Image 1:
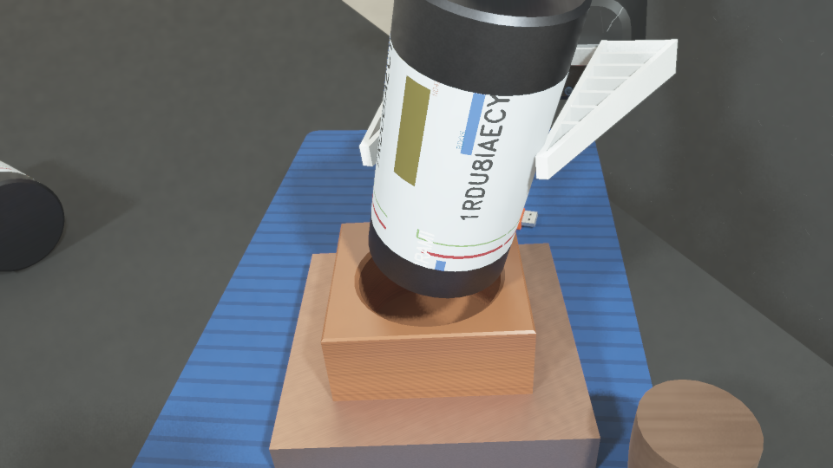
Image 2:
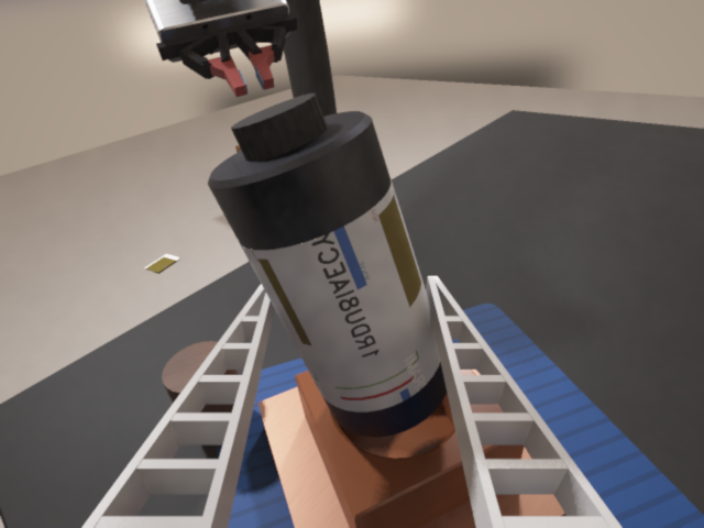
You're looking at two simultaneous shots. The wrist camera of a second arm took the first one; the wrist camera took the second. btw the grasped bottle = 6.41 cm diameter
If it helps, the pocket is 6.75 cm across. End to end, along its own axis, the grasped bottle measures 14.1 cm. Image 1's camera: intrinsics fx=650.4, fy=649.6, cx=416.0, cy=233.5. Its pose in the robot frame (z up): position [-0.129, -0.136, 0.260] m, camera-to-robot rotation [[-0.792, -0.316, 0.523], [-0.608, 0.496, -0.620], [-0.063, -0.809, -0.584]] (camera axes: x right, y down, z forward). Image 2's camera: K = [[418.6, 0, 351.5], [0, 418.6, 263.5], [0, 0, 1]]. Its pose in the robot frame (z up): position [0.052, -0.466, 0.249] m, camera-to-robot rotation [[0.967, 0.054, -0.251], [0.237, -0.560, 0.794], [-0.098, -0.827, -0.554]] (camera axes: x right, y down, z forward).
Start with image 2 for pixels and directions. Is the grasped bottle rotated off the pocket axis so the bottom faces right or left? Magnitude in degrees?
14 deg right
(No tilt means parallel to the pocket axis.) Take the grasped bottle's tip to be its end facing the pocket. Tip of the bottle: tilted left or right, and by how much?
Right by 14°
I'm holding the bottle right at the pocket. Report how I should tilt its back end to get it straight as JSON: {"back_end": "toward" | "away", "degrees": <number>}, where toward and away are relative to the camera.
{"back_end": "toward", "degrees": 3}
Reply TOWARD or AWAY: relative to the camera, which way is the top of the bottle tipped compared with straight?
AWAY
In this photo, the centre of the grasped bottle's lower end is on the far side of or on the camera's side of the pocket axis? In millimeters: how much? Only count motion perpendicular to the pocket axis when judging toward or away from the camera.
3.4 mm to the camera's side
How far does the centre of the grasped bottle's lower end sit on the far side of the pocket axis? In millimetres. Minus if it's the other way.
-3.4
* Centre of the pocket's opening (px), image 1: (429, 273)
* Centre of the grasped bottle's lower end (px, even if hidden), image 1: (436, 247)
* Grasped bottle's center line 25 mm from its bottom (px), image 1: (445, 207)
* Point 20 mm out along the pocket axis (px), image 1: (426, 240)
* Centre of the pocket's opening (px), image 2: (395, 396)
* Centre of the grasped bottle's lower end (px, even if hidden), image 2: (388, 384)
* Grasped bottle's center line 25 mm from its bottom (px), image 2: (373, 348)
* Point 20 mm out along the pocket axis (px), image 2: (393, 371)
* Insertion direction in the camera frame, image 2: [0.10, 0.83, 0.55]
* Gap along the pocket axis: 14.2 mm
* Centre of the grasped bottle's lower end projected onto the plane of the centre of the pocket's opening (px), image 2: (389, 402)
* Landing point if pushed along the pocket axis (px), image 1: (438, 271)
